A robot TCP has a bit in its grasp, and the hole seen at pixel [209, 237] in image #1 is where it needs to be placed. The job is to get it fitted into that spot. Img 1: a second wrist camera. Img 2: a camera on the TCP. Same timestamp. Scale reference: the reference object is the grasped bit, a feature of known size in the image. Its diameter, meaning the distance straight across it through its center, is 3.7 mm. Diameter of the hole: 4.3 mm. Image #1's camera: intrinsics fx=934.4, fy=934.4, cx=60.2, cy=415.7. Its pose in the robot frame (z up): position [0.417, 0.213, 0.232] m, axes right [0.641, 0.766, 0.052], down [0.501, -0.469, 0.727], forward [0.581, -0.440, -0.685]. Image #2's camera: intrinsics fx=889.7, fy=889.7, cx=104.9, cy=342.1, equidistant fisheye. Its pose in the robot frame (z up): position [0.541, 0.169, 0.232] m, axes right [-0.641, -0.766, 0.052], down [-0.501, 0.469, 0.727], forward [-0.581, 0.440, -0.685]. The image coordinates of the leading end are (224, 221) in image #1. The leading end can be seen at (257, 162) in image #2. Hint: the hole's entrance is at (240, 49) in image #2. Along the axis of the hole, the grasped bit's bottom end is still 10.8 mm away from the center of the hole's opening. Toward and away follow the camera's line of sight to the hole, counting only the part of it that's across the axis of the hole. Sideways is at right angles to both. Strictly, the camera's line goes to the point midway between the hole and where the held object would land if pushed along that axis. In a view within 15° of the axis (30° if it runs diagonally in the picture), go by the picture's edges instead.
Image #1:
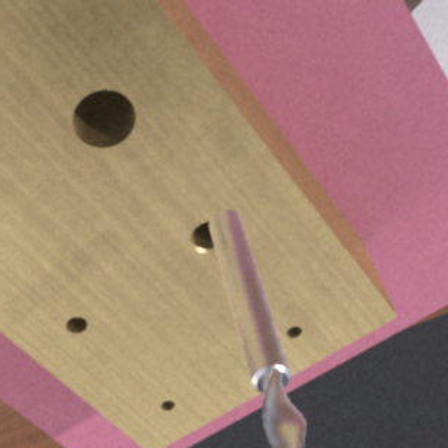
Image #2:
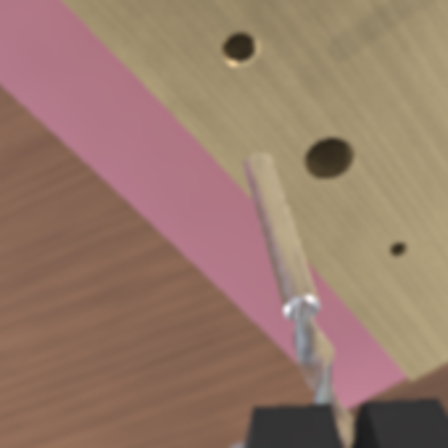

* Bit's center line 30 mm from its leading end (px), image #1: (281, 413)
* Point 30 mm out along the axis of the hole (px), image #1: (254, 404)
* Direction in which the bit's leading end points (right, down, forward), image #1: [-0.05, -0.73, 0.68]
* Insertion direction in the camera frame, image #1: [-0.05, -0.73, 0.68]
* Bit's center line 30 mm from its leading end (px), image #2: (311, 341)
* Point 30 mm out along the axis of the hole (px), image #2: (292, 192)
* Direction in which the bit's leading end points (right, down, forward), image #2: [-0.05, -0.73, 0.68]
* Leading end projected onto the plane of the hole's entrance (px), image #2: (242, 115)
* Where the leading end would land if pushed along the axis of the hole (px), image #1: (209, 169)
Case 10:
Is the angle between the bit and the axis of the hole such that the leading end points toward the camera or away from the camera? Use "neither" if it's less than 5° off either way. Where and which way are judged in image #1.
neither
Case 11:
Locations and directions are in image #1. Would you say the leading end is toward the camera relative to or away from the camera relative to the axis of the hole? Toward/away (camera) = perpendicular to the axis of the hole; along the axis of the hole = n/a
Toward
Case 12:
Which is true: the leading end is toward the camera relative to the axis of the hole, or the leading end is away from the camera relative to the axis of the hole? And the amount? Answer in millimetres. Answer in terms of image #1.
Toward, 10 mm
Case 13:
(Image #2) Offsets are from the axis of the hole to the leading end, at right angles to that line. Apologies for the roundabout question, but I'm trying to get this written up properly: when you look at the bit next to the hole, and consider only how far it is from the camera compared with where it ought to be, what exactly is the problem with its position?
It's too far from the camera
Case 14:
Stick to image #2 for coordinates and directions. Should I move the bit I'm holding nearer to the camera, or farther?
I should move it nearer.
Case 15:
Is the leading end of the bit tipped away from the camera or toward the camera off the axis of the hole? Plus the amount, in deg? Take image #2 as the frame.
0°
